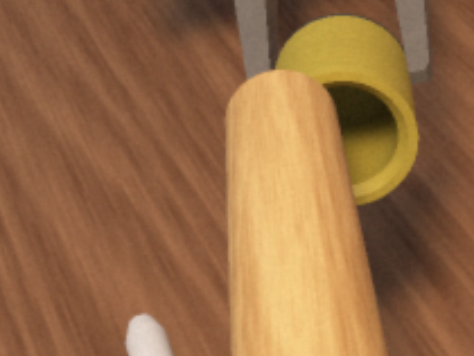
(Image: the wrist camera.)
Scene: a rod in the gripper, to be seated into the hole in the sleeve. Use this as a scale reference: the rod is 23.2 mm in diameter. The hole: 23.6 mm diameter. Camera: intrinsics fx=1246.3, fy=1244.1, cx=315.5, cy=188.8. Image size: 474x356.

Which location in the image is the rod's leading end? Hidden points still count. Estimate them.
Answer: (280, 119)
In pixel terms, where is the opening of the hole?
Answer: (342, 141)
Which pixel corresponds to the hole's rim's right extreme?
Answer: (398, 143)
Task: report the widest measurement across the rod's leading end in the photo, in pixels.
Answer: 100 px
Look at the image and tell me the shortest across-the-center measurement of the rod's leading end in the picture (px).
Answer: 90 px
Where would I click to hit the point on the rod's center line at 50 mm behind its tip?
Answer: (295, 242)
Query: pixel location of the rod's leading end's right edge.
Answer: (330, 119)
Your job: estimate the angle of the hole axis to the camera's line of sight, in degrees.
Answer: 26°
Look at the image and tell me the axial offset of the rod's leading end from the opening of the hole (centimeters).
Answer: 0.1 cm
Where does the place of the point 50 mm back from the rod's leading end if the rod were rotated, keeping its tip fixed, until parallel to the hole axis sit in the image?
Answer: (269, 242)
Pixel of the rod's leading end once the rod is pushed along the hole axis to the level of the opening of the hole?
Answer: (281, 117)
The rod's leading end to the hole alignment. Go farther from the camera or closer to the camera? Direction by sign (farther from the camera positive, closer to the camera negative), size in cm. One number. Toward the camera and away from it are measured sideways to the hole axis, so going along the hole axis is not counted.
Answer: 0.5
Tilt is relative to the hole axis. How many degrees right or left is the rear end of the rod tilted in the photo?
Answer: 5° right.
